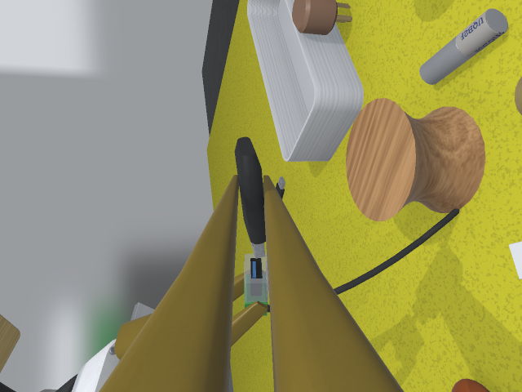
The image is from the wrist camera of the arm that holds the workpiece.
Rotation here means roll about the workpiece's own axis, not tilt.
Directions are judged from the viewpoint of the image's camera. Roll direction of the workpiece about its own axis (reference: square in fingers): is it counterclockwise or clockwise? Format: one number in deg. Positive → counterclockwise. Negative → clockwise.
13
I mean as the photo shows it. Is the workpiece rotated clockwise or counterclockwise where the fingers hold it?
Counterclockwise
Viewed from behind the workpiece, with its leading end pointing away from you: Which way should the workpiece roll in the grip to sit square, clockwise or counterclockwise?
Clockwise
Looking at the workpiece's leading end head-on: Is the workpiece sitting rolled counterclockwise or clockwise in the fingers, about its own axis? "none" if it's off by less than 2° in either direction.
Clockwise
